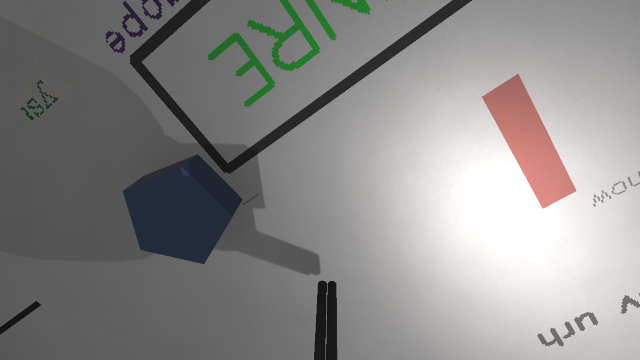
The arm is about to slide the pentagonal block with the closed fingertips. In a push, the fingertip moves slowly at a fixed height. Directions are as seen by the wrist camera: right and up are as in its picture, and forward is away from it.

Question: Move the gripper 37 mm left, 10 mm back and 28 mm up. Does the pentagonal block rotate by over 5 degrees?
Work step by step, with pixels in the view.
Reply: The push goes from (327, 288) to (216, 212).
In the view, it goes mostly left.
The center of mass is at (184, 210). Projected to the push's height, it's at (181, 213).
The push's line passes above the center of mass.
Pushing left, above the center of mass, turns it counterclockwise.
Answer: Yes

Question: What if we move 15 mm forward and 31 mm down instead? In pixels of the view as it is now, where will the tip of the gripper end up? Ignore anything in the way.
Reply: (326, 354)
